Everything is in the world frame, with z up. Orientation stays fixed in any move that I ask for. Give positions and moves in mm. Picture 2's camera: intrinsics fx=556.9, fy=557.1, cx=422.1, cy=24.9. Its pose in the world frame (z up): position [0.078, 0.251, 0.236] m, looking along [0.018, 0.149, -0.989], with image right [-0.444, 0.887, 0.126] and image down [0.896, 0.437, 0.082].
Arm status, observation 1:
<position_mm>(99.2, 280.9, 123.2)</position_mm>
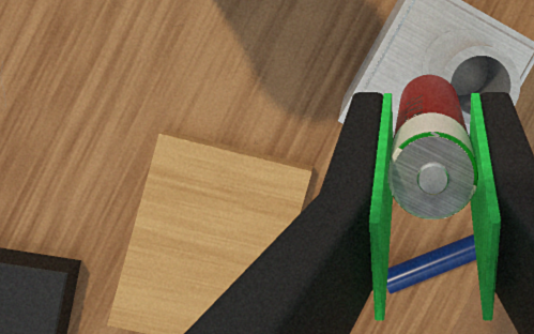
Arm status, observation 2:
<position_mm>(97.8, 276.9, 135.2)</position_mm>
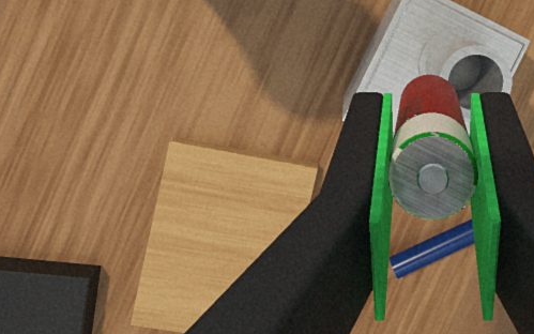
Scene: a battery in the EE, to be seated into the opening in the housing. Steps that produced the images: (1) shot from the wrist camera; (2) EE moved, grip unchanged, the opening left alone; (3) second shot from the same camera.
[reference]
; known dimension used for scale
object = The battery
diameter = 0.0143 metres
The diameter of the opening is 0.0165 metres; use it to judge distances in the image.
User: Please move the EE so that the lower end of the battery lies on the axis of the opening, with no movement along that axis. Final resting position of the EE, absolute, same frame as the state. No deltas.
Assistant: (90.0, 292.0, 135.2)
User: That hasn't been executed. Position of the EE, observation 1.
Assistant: (99.2, 280.9, 123.2)
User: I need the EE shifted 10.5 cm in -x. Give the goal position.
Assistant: (-7.2, 276.9, 135.2)
